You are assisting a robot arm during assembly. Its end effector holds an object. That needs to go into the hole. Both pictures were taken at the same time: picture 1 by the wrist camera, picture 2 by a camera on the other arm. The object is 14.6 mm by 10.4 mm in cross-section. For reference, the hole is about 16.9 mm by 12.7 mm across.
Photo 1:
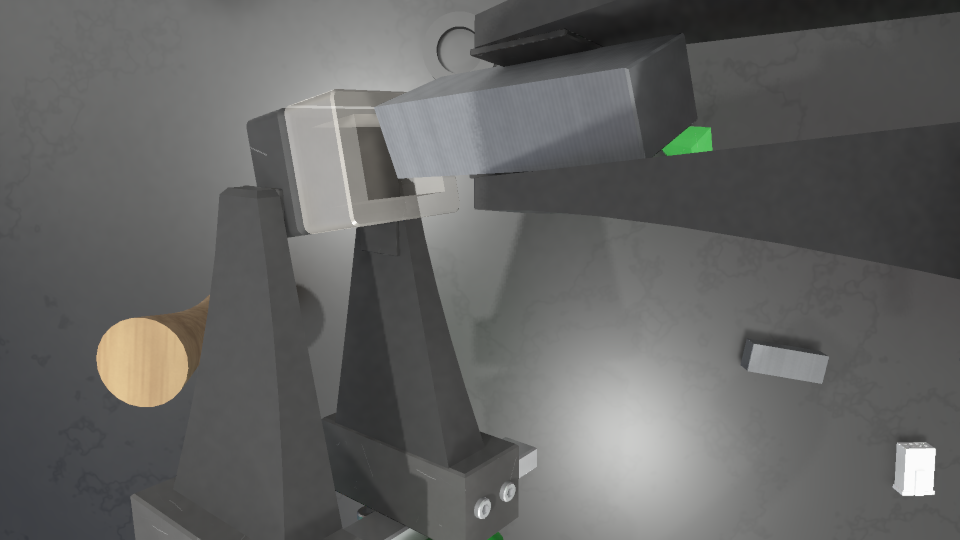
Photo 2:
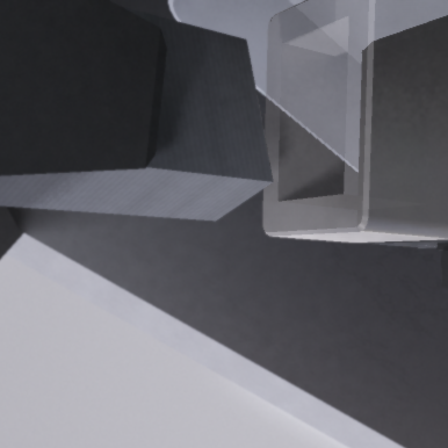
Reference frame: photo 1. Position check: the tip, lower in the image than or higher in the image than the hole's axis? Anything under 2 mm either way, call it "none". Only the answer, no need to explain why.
higher
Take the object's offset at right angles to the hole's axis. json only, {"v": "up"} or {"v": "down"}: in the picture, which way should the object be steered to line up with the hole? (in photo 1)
{"v": "down"}
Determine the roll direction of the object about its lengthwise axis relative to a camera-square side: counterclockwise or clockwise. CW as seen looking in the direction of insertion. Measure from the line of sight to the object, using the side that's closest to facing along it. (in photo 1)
counterclockwise
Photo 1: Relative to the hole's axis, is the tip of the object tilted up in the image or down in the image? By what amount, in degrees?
5.7° up
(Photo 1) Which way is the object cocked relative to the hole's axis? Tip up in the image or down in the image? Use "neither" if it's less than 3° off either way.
up
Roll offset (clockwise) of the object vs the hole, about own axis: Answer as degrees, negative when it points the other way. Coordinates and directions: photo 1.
-18.4
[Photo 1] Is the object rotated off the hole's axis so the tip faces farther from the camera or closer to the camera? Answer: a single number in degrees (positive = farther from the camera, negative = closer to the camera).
2.1
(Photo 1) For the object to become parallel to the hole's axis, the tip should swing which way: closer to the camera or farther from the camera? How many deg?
2.1° closer
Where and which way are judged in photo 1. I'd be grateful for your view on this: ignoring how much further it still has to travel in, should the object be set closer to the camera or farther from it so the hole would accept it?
farther
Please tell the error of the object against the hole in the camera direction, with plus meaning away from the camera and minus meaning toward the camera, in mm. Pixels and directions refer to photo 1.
-2.0 mm
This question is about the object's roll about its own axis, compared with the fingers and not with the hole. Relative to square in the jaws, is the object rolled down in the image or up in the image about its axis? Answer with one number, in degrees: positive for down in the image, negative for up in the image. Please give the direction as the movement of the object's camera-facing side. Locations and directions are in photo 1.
26.4
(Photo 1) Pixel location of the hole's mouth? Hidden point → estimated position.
[402, 155]
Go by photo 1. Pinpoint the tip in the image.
[418, 126]
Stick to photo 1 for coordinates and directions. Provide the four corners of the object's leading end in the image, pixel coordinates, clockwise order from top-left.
[372, 107], [439, 77], [459, 143], [396, 178]
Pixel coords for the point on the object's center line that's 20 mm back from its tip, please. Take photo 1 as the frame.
[528, 112]
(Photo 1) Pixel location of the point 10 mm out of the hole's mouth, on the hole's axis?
[449, 143]
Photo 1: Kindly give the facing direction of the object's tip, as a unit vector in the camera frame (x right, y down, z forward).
[-0.76, -0.05, 0.65]
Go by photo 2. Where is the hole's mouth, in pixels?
[311, 114]
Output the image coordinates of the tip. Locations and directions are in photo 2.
[233, 133]
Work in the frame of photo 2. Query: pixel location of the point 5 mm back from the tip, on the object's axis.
[186, 125]
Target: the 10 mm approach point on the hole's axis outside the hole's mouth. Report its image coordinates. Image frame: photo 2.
[218, 96]
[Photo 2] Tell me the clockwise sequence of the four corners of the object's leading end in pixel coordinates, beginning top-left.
[195, 89], [248, 39], [275, 182], [218, 221]
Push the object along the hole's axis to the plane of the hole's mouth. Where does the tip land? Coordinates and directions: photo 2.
[294, 143]
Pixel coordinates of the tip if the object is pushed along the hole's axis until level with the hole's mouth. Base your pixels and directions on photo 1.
[387, 135]
